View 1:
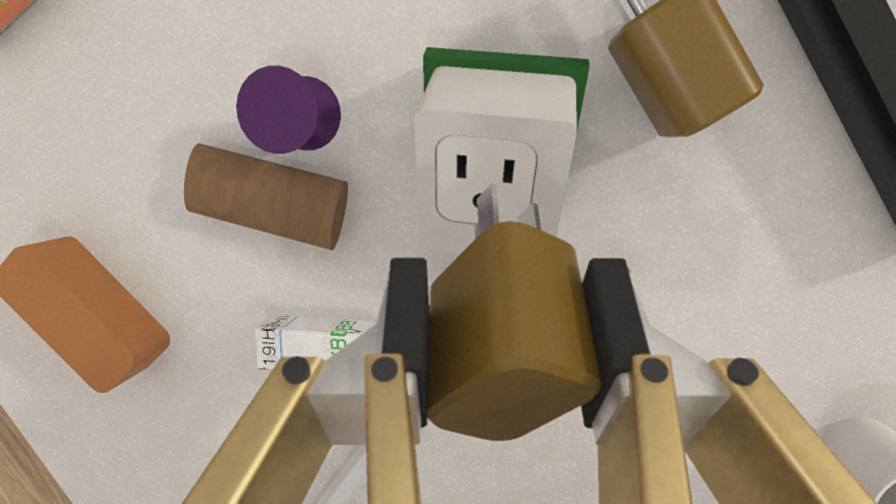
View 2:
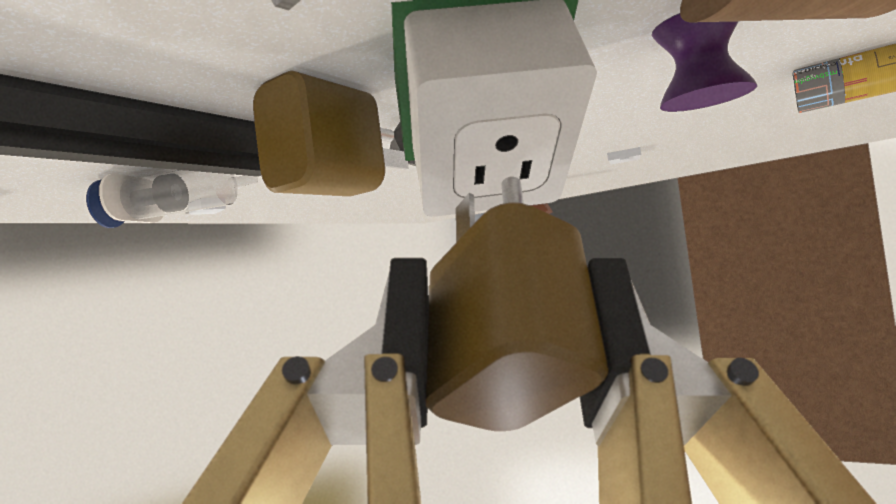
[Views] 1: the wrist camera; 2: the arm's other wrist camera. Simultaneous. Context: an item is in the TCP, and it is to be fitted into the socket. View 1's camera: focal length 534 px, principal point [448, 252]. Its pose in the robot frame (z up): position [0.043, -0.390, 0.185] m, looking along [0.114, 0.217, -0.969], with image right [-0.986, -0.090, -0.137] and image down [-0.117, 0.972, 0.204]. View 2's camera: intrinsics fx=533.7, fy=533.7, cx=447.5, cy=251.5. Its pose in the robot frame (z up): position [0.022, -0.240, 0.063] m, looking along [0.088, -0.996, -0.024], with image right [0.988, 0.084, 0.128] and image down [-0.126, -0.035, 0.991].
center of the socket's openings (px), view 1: [483, 184]
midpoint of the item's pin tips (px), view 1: [495, 212]
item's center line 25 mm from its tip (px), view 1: [501, 291]
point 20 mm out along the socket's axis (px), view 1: [474, 231]
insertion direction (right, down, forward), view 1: [0.16, -0.68, 0.72]
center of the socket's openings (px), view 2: [504, 159]
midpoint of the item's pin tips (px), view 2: [497, 197]
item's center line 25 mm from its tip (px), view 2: [503, 277]
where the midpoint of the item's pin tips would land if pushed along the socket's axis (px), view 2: [487, 162]
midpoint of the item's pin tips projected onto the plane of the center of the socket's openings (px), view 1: [500, 185]
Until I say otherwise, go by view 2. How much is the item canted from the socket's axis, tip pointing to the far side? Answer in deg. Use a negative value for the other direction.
9
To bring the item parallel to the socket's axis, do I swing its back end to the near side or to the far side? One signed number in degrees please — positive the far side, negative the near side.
9
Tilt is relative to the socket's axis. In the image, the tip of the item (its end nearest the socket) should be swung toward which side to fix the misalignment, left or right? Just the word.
left
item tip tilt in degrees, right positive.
7
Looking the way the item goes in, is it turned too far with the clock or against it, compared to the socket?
With it
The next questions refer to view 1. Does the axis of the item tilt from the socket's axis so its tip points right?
no
